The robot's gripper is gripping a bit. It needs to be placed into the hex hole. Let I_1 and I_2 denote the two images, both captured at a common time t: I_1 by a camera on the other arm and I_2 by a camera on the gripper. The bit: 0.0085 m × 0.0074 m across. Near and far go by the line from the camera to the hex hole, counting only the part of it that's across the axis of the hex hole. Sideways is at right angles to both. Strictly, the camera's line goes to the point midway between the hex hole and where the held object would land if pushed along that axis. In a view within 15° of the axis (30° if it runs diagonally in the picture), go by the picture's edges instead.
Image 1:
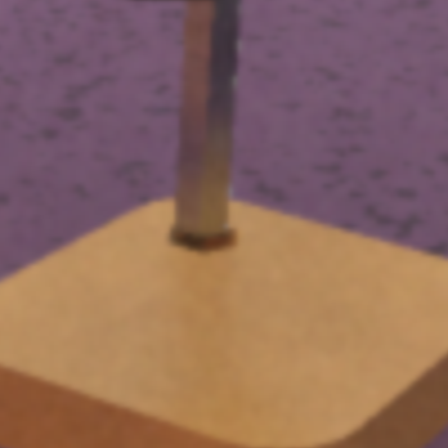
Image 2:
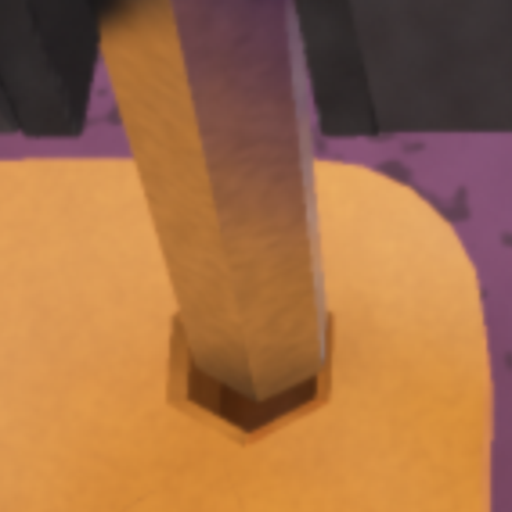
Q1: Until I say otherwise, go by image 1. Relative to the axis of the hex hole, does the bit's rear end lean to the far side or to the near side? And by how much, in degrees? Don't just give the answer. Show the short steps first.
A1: If it were straight, the bit would be seen about 66° from end-on
It's seen about 72° from end-on
Its rear end leans 72 - 66 = 6° to the far side, so its bottom points to the near side
Final answer: 6° to the far side
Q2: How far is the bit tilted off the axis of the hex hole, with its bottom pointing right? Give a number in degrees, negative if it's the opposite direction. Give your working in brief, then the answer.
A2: Bottom at (200, 230)
30 mm back along its center line: (212, 20)
If it were straight, that would be at (207, 26)
The difference has a component of 5.3 px right
At about 7.42 px/mm, that's 5.3 / 7.42 = 0.7 mm
Its rear end leans asin(0.7 / 30) = 1° that way, so its bottom points left
Final answer: -1
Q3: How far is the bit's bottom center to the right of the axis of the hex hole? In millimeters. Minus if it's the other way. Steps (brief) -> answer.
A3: Bottom at (200, 230), hex hole at (203, 237)
Gap along the axis ≈ 0.5 mm
Pushed straight in, it lands at (200, 233)
Its miss has a component of 3.0 px left
Scale that way ≈ 7.14 px/mm
Offset = 3.0 / 7.14 = 0.4 mm
Final answer: -0.4
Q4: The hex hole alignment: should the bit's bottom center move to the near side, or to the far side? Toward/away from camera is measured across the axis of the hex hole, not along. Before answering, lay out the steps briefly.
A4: Image 1: bottom at (200, 230), hex hole at (203, 237)
Image 2: bottom at (262, 339), hex hole at (250, 358)
Let g be the gap along the axis, d the offset away from image 1's camera, and s the offset to the right in image 1
s ≈ -0.4 mm
In image 1 it looks 1.0 mm out along the axis: 0.91 g + 0.4 d = 1.0
In image 2 it looks 1.2 mm across the axis (right is positive): 1.0 d + 0.07 s = 1.2
Solving: g = 0.6 mm, d = 1.2 mm
Final answer: near side
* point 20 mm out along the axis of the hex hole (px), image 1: (208, 102)
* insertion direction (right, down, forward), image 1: [-0.07, 0.92, 0.39]
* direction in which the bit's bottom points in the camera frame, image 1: [-0.08, 0.95, 0.29]
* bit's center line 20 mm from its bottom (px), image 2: (232, 180)
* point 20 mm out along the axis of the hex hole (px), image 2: (175, 215)
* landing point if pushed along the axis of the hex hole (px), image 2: (264, 342)
